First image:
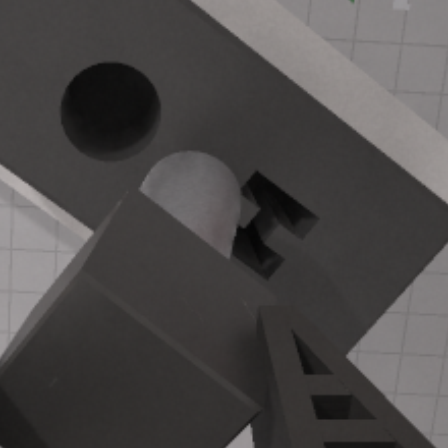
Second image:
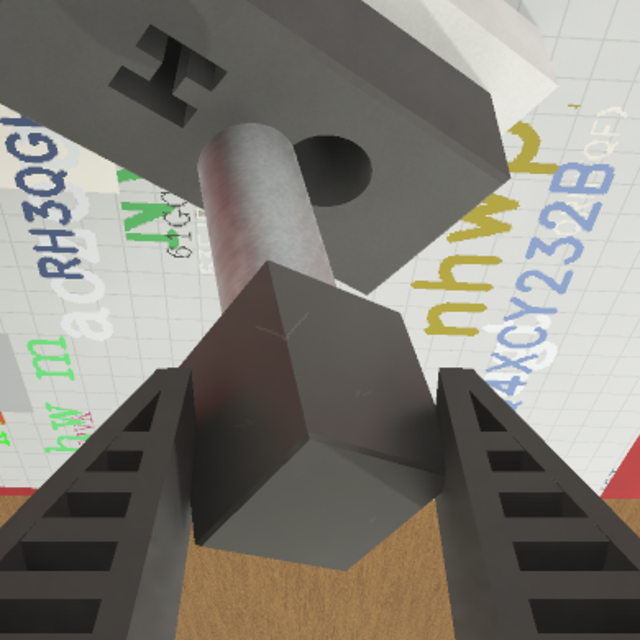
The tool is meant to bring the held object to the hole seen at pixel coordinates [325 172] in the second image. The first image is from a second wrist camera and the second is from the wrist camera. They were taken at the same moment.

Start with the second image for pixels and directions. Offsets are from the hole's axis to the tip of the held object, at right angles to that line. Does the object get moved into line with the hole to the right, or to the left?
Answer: right
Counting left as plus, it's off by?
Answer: 14.7 mm
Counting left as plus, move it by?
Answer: -14.7 mm
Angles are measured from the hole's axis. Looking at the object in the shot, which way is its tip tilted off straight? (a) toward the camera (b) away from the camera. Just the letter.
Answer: b
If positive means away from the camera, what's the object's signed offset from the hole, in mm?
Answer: -11.6 mm
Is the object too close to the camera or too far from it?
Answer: Too close
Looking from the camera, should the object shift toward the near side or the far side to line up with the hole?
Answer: Far side
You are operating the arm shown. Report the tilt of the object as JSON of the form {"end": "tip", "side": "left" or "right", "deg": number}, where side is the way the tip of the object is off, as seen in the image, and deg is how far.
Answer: {"end": "tip", "side": "left", "deg": 11}
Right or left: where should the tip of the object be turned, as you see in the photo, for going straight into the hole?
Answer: right
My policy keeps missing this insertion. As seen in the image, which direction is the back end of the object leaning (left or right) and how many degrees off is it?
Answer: Right, 11 degrees
